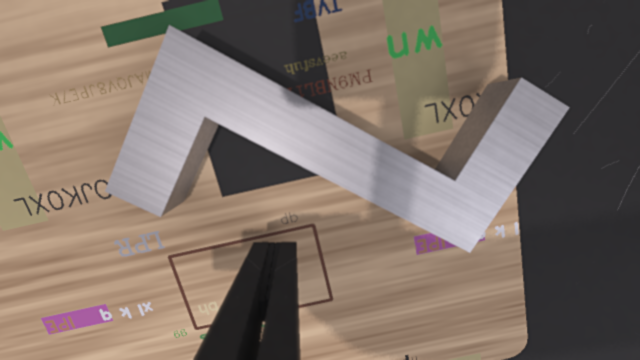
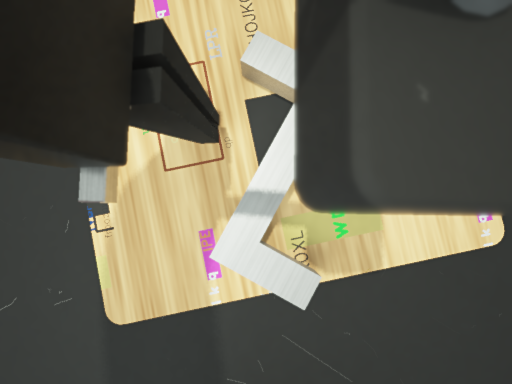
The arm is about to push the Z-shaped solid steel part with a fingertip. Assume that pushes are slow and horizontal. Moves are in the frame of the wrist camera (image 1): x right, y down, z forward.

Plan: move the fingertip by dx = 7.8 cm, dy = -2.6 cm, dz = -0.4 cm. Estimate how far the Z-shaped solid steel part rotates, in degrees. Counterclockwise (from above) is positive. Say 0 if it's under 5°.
16

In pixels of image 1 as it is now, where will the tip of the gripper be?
(470, 188)

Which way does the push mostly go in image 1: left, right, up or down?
right

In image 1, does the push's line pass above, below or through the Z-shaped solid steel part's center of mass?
Below it

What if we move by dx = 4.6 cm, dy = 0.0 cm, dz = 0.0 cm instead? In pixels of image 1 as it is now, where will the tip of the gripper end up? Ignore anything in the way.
(389, 251)
